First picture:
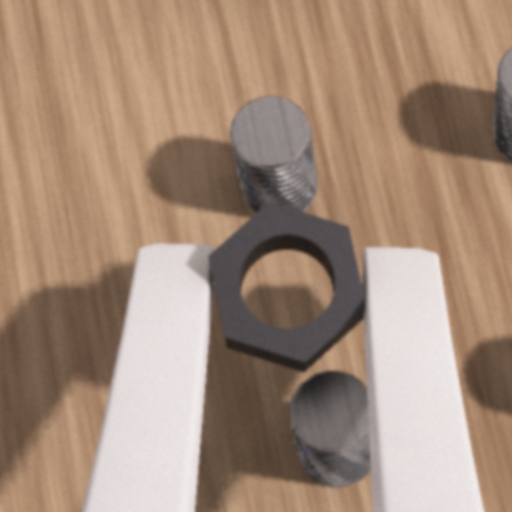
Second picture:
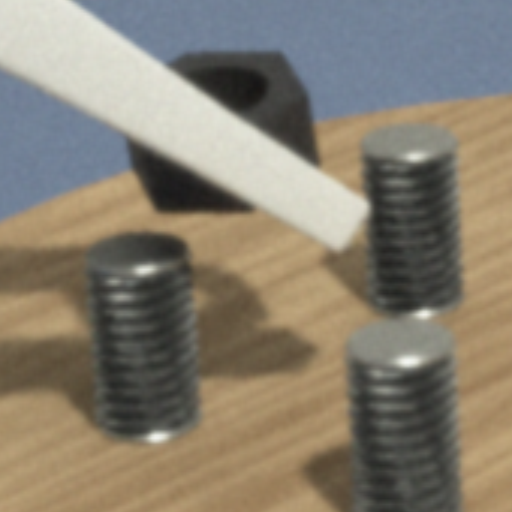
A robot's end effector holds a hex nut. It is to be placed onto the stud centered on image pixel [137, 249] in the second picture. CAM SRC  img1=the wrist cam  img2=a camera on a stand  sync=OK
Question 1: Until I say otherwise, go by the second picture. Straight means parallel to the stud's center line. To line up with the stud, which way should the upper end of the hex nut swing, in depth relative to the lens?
Away from the lens
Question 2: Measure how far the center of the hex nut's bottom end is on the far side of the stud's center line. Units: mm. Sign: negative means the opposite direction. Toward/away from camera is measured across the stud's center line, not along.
8.6
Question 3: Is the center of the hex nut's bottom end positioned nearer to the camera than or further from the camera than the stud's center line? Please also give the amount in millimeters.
further, 8.6 mm
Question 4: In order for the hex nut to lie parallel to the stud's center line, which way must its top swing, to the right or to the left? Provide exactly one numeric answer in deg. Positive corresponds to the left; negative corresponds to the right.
-6
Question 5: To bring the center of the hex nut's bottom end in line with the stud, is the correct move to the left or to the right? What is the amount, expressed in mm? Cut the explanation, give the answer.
left, 6.9 mm
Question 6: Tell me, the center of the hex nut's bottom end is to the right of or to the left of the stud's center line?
right
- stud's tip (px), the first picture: (332, 409)
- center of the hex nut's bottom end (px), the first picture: (287, 295)
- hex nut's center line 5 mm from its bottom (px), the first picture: (287, 285)
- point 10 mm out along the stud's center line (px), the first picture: (327, 377)
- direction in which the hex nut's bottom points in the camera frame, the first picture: [-0.04, 0.19, 0.98]
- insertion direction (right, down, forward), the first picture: [0.03, 0.35, 0.94]
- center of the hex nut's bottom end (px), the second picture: (226, 171)
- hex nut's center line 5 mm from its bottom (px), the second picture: (216, 114)
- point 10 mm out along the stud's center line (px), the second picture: (127, 122)
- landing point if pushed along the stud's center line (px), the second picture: (228, 200)
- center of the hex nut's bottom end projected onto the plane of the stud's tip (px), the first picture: (288, 303)
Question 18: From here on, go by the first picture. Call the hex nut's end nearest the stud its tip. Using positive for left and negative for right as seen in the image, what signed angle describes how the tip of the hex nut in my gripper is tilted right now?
2°
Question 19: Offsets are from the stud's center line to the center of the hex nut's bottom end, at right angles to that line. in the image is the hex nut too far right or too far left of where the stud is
too far left
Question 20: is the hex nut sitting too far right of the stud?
no
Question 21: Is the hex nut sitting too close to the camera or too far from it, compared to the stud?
Too far
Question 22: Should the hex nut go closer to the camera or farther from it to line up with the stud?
Closer
